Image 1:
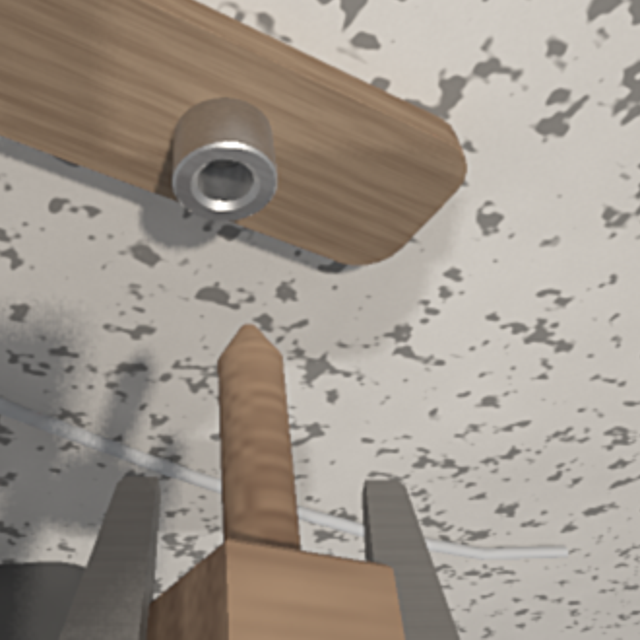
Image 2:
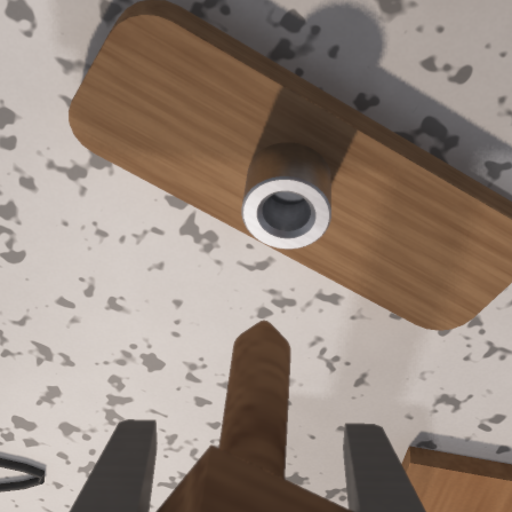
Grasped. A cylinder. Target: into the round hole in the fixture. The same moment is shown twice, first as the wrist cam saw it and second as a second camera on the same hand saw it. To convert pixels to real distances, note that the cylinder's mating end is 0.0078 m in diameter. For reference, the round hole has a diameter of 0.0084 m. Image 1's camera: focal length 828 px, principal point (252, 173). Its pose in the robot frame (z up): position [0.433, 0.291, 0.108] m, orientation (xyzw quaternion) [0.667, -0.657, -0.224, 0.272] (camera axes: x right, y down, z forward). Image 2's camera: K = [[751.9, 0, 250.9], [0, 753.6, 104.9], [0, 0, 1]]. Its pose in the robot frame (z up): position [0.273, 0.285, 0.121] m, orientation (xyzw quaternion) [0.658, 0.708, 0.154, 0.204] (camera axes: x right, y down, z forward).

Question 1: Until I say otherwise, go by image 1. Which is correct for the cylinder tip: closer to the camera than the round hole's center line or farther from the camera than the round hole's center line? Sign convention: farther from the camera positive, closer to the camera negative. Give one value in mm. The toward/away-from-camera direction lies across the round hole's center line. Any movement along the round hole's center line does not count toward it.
0.4

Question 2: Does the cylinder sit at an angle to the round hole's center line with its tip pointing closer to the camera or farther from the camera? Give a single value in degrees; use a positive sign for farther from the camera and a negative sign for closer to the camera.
-3

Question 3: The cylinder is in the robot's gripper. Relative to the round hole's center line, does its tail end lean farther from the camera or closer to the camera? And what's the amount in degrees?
3° farther

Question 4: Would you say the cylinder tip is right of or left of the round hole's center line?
right
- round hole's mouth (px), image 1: (225, 185)
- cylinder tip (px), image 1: (248, 328)
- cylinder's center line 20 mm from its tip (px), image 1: (258, 486)
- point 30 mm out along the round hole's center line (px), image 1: (234, 354)
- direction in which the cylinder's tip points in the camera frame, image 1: [-0.06, -0.70, 0.71]
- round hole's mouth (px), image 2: (286, 215)
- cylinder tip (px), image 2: (264, 325)
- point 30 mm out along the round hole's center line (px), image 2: (276, 350)
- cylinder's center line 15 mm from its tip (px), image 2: (256, 411)
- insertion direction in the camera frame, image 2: [0.09, -0.49, 0.87]
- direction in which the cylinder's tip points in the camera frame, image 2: [0.08, -0.44, 0.90]
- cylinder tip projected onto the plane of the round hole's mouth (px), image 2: (275, 212)
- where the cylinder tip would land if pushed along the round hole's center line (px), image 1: (238, 186)

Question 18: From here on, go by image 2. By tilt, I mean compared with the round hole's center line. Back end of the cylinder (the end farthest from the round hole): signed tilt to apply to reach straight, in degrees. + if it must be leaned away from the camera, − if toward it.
3°

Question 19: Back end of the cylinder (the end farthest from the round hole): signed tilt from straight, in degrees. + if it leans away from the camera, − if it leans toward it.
-3°
